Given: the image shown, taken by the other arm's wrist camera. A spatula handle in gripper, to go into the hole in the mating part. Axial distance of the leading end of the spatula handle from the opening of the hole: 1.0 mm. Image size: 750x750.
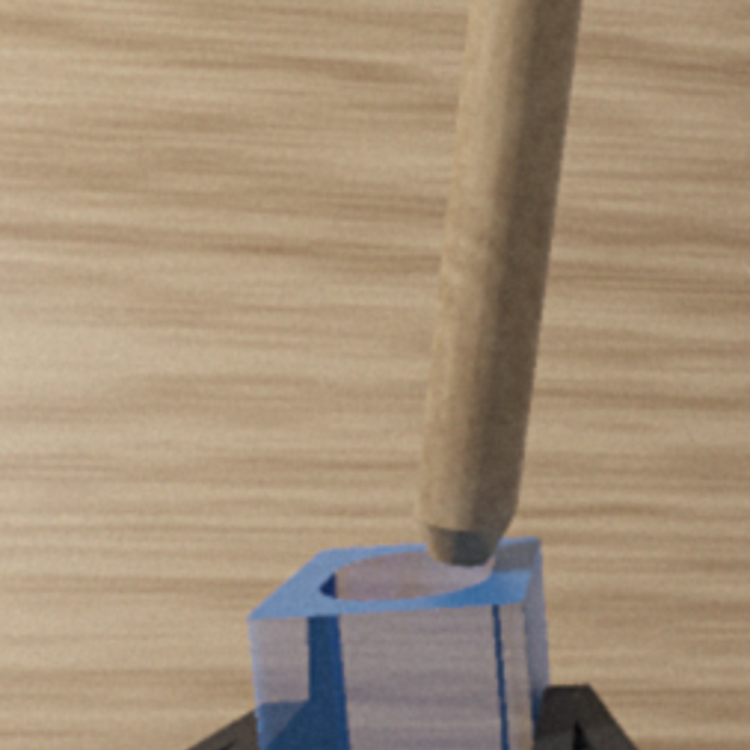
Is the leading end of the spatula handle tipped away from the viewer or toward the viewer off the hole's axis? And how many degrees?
7° away

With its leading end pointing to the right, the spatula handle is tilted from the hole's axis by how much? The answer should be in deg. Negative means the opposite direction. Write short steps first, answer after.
Leading end at (461, 552)
30 mm back along its center line: (502, 210)
If it were straight, that would be at (435, 208)
The difference has a component of 64.8 px to the right
At about 11.9 px/mm, that's 64.8 / 11.9 = 5.4 mm
Its rear end leans asin(5.4 / 30) = 10° that way, so its leading end points to the left
So: -10

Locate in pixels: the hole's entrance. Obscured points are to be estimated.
(410, 572)

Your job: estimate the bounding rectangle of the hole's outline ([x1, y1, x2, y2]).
[319, 549, 495, 600]

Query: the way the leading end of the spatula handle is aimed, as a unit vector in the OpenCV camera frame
[-0.14, 0.97, 0.20]

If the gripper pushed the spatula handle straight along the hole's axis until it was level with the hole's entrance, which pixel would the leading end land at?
(462, 563)
